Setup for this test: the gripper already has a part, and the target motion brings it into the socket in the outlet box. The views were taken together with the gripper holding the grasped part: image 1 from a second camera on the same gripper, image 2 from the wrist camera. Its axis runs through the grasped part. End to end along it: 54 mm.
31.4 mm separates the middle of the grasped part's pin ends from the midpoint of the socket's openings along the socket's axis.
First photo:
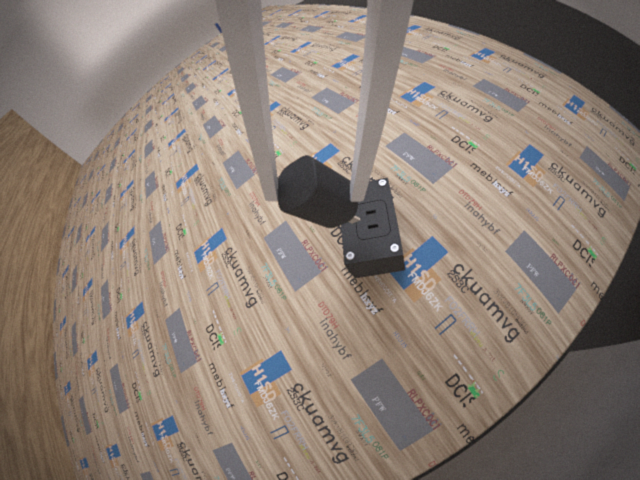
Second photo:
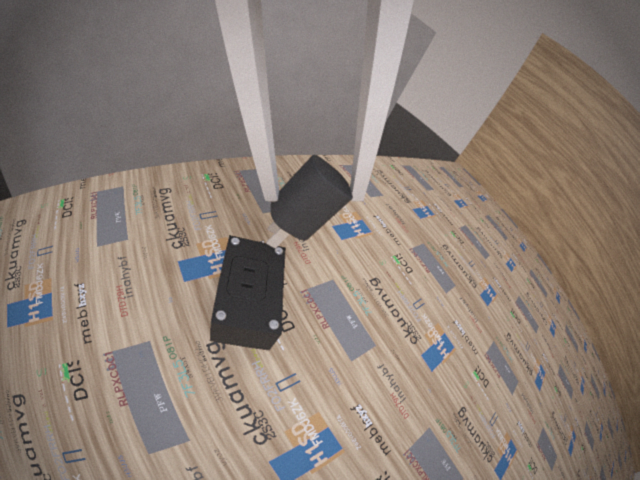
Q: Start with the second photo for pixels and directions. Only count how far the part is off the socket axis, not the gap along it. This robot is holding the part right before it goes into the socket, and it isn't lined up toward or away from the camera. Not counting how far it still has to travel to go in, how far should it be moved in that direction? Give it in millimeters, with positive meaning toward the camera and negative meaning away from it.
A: +11.6 mm
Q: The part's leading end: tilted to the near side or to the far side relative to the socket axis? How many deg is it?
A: 12 deg to the near side
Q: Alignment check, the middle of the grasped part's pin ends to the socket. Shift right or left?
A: left
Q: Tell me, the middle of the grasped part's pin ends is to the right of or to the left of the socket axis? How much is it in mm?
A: 5.6 mm right
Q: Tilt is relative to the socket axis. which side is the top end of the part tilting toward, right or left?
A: right
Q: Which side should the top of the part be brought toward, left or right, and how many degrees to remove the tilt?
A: Left, 20°
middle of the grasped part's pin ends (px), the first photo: x=354, y=212
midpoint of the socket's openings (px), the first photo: x=371, y=219
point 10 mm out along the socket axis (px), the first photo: x=369, y=212
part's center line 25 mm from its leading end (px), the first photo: x=330, y=200
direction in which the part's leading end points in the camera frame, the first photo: [0.67, 0.19, 0.72]
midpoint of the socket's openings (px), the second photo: x=248, y=277
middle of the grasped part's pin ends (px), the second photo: x=270, y=238
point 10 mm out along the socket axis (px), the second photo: x=250, y=269
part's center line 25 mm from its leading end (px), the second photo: x=297, y=211
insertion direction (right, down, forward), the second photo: [-0.35, 0.62, 0.70]
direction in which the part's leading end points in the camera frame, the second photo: [-0.67, 0.59, 0.46]
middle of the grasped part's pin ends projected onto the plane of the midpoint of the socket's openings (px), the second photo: x=260, y=266
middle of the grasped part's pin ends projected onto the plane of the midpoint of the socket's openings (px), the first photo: x=364, y=233
